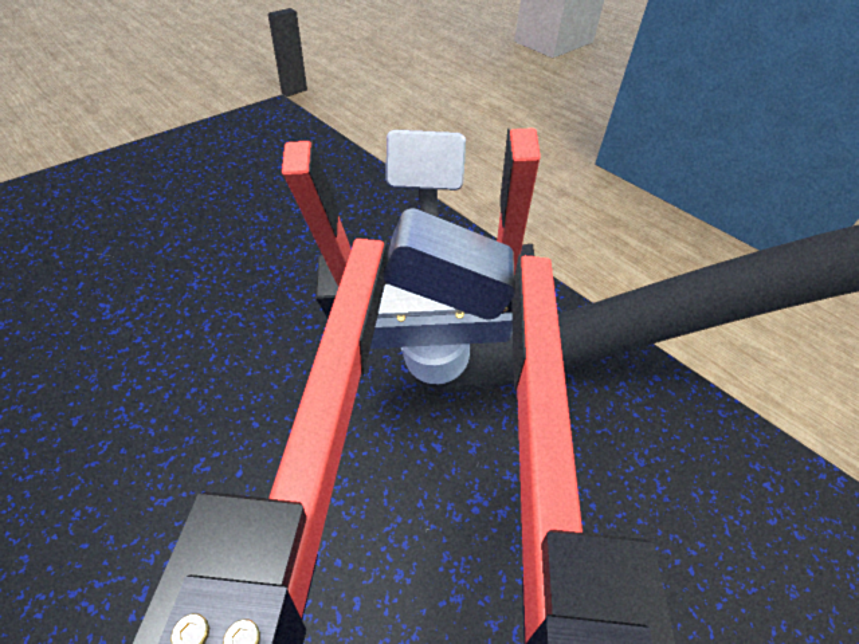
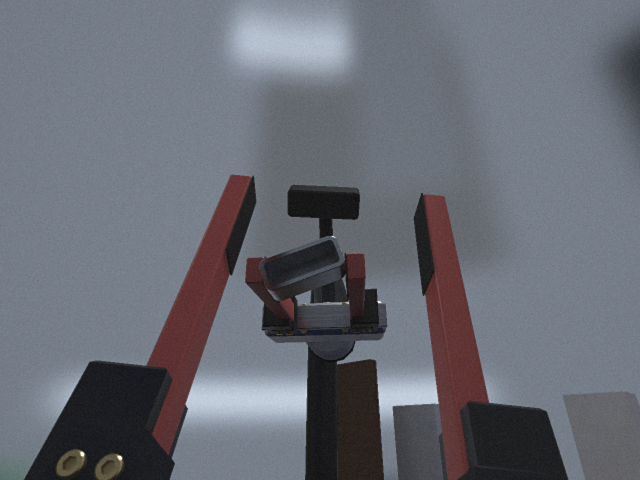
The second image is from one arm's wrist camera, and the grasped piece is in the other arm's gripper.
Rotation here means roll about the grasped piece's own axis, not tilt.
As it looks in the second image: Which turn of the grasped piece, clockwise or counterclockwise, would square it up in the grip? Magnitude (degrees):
clockwise, 19.1°
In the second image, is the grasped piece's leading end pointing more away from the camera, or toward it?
toward
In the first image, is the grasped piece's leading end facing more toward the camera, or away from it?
away
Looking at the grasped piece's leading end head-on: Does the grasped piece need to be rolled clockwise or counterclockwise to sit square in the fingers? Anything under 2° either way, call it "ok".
clockwise
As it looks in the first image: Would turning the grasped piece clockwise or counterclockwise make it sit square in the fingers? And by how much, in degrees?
counterclockwise, 19.1°
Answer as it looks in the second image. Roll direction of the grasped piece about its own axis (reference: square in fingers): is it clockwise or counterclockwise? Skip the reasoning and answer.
counterclockwise
